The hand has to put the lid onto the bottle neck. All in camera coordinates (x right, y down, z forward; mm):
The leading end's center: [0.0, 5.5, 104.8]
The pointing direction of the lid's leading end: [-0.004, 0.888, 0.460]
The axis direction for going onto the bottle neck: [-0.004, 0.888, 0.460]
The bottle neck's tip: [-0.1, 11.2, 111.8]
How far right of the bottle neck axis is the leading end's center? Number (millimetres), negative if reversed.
0.0
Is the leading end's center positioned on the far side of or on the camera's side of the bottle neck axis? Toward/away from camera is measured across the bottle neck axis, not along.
Camera's side
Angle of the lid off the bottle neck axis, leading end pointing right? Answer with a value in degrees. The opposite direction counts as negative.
0
